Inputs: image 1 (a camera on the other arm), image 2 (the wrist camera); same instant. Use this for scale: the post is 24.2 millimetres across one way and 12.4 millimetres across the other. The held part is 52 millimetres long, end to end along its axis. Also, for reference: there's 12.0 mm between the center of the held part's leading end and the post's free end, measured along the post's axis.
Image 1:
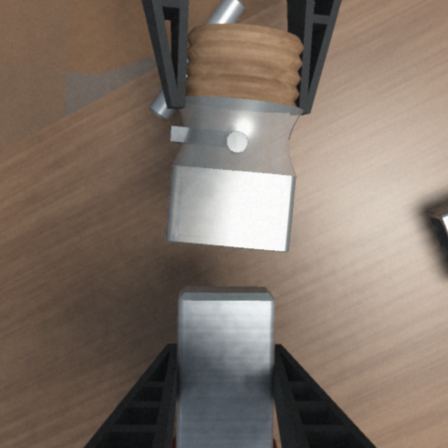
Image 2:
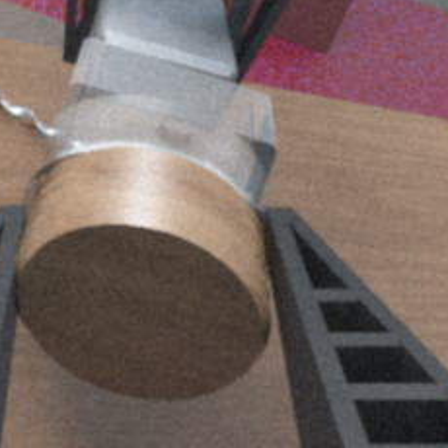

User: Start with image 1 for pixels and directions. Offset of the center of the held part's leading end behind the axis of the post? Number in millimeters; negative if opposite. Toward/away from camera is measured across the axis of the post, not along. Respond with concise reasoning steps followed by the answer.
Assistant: Image 1: leading end at [226, 242], post at [226, 289]
Image 2: leading end at [161, 117], post at [159, 85]
Let g be the gap along the axis, d the offset away from image 1's camera, and s the offset to the right in image 1
s ≈ 0.0 mm
In image 1 it looks 11.8 mm out along the axis: 0.98 g + 0.18 d = 11.8
In image 2 it looks 4.9 mm out along the axis: 0.41 g + 0.85 d - 0.33 s = 4.9
Solving: g = 12.0 mm, d = 0.0 mm
Answer: 0.0
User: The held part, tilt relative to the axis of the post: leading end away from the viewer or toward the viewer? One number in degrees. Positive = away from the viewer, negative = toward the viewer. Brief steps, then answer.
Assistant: Leading end at [226, 242]
50 mm back along its center line: [244, 45]
If it were straight, that would be at [229, 45]
The difference has a component of 1.0 px toward the viewer
At about 1.06 px/mm, that's 1.0 / 1.06 = 0.9 mm
Its back end leans asin(0.9 / 50) = 1° that way, so its leading end points away from the viewer
Answer: 1
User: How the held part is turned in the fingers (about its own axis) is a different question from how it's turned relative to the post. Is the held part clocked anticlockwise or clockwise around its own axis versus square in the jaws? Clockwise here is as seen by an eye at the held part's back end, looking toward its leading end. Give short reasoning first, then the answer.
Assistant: Across its leading end, its midline runs from [168, 237] to [285, 247]
Square in the fingers, that would run from [169, 239] to [280, 245]
So it's rolled about 17° clockwise
Answer: clockwise
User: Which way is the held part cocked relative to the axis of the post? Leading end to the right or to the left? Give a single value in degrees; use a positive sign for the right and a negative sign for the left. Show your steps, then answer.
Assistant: Leading end at [226, 242]
50 mm back along its center line: [244, 45]
If it were straight, that would be at [229, 45]
The difference has a component of 15.4 px to the right
At about 3.95 px/mm, that's 15.4 / 3.95 = 3.9 mm
Its back end leans asin(3.9 / 50) = 4° that way, so its leading end points to the left
Answer: -4
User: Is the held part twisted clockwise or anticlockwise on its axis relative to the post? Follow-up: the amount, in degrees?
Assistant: 1 degree clockwise
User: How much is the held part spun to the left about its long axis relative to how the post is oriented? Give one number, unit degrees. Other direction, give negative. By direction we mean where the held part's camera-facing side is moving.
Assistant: 1
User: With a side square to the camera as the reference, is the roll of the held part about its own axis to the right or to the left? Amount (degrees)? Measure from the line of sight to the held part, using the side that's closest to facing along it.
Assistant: 1 degree right
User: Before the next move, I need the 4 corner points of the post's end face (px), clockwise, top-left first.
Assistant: [185, 285], [265, 286], [269, 293], [184, 292]
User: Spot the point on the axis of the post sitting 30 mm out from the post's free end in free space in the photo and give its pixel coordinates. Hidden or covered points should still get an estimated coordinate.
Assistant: [227, 172]
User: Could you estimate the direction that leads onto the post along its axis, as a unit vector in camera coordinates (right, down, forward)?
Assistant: [-0.01, 1.00, 0.02]
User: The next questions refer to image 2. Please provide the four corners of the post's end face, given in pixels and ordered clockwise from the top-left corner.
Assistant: [106, 43], [228, 77], [211, 127], [90, 93]
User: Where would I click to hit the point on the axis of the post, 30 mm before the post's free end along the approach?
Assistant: [163, 176]
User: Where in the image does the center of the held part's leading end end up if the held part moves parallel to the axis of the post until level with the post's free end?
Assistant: [159, 85]
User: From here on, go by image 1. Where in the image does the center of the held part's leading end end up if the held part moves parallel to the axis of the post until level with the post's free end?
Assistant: [226, 289]
